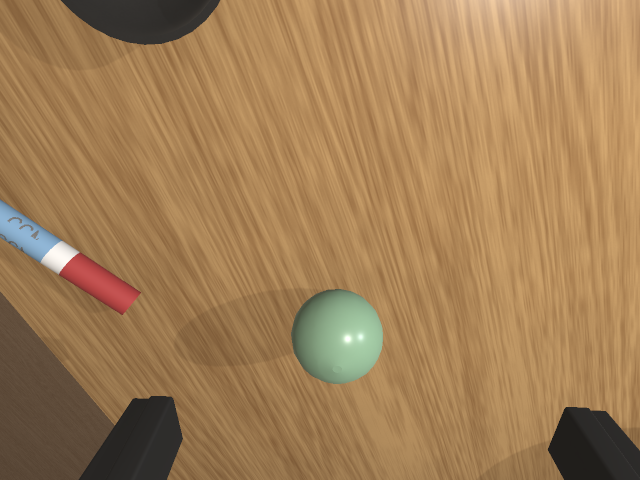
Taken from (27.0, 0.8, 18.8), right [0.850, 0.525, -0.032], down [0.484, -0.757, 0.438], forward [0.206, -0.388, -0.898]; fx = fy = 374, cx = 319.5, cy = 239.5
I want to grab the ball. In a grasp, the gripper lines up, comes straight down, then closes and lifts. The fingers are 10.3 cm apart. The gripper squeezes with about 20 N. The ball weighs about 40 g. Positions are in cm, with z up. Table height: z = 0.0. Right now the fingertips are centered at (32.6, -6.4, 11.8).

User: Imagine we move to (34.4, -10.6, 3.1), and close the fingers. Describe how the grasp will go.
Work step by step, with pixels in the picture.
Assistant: Open fingertips: (239, 336) and (431, 340)
Their height above the table: 3.1 cm
Way in: clear.
The fingers overlap it by 2.0 cm from their tips.
Width at the pads: 4.8 cm
Once gripped, the pads press on it about 10° from head-on.
Weight: about 40 g
Center of mass: (336, 335), 0.2 cm horizontally from the middle of where it's gripped
The pads can hold that.
Answer: It's held firmly, and lifts cleanly.
